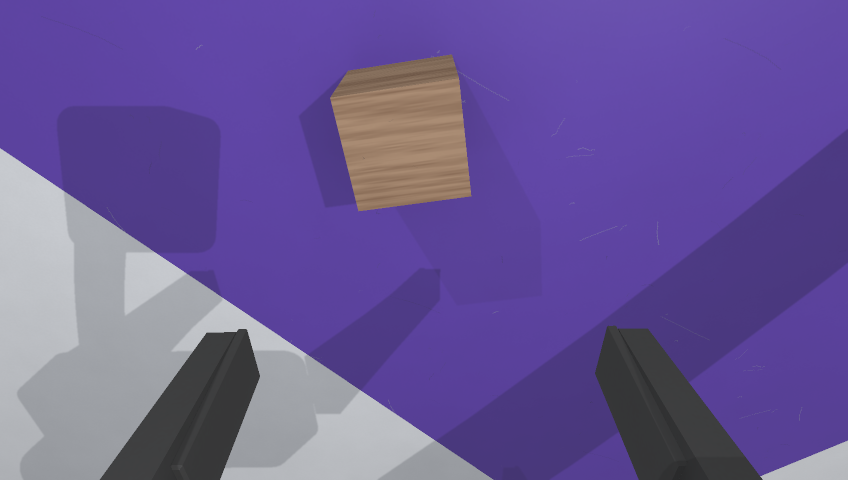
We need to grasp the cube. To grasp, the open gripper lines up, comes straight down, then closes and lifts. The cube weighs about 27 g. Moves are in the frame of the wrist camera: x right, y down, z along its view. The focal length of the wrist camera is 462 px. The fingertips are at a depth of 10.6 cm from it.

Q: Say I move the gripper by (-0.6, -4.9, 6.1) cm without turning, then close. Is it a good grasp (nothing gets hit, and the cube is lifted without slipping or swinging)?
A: Yes.

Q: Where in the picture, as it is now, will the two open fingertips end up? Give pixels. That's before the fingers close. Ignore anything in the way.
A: (300, 176) and (519, 174)

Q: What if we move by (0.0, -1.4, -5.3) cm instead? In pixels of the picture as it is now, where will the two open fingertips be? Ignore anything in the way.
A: (82, 342) and (779, 336)

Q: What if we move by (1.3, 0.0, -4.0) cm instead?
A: (243, 421) and (800, 416)

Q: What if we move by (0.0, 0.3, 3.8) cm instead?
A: (299, 332) and (553, 329)

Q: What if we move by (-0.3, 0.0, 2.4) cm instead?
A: (275, 331) and (556, 329)
